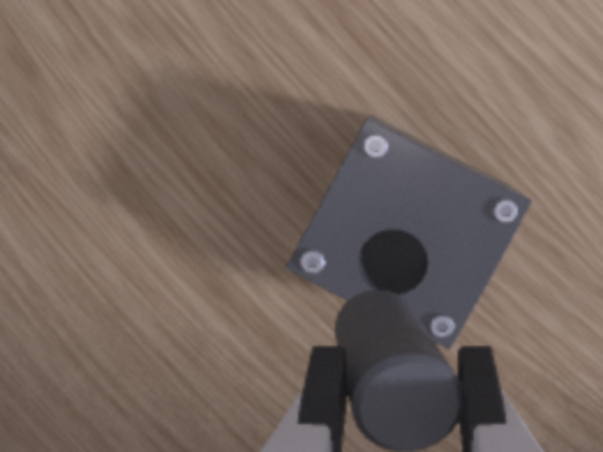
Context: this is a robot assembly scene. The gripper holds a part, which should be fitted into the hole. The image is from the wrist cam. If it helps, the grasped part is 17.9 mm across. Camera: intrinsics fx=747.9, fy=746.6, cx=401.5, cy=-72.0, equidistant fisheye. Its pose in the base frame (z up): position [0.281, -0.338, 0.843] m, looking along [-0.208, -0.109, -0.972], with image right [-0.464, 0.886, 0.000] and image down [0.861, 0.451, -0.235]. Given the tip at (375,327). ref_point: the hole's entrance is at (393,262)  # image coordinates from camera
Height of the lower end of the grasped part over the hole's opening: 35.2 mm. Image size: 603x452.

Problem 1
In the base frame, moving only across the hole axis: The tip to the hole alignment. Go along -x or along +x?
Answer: -x
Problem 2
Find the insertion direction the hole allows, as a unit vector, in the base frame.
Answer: [0.00, 0.00, -1.00]
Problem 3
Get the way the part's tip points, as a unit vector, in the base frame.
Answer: [0.08, -0.13, -0.99]
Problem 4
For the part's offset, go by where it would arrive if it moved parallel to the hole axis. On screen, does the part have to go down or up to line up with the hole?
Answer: Up
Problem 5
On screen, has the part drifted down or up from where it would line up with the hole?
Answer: Down
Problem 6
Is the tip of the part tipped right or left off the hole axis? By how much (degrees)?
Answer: 8.4° left
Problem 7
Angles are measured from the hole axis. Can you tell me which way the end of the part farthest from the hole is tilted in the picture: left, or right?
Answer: Right
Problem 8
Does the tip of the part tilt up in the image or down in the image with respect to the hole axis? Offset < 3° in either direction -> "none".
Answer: none
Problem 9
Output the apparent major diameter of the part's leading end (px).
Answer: 71
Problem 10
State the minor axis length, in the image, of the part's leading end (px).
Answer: 65
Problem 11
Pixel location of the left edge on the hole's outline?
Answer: (358,262)
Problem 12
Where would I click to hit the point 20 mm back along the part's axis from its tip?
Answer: (387,355)
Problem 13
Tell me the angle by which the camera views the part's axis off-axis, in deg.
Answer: 17.7
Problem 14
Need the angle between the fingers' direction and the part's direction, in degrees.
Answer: 16.4
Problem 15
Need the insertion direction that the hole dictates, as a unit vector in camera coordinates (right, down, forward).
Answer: [0.00, 0.24, 0.97]
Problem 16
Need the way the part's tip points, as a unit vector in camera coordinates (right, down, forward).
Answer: [-0.15, 0.24, 0.96]
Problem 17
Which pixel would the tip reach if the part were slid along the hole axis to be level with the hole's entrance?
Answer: (380,289)
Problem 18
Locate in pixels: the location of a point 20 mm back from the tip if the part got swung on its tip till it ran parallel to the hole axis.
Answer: (372,356)
